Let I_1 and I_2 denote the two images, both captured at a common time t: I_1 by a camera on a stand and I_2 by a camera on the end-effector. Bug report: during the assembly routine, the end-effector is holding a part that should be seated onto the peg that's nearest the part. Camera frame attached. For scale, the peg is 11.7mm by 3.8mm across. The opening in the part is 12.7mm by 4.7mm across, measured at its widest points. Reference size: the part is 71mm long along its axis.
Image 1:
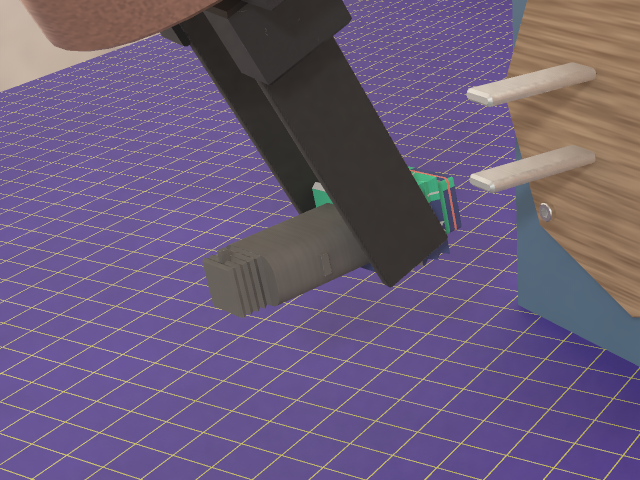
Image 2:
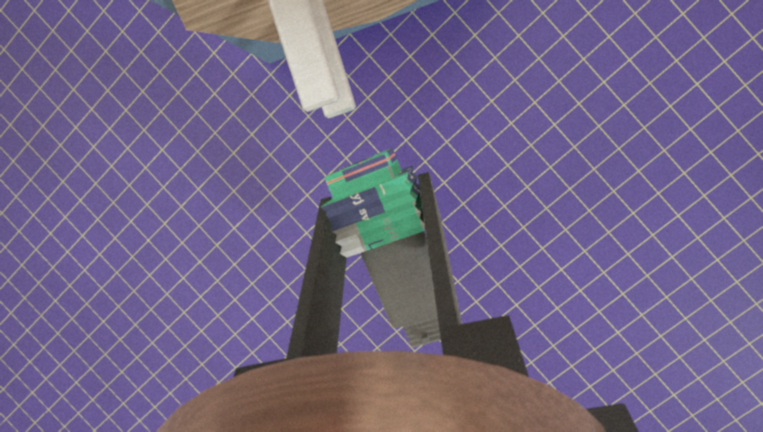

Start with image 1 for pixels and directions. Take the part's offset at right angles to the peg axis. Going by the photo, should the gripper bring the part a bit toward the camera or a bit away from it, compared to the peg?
A bit away from the camera, 2 mm.
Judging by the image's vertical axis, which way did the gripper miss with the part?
Up
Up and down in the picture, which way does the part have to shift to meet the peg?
Down
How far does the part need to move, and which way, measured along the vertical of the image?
1 mm toward the bottom
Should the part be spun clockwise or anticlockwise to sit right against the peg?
clockwise
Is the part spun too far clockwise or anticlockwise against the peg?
anticlockwise
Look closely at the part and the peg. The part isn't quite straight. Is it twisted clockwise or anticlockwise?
anticlockwise
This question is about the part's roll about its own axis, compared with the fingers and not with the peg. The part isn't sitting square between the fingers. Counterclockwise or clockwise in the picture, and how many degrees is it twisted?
Counterclockwise, 5°
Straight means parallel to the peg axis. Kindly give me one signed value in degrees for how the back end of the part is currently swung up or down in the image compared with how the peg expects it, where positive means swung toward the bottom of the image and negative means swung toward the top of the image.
+6°
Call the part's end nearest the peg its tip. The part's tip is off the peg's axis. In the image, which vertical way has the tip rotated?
Up
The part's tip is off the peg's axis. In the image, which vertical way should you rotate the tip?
Down
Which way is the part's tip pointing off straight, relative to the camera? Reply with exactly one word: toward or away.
away
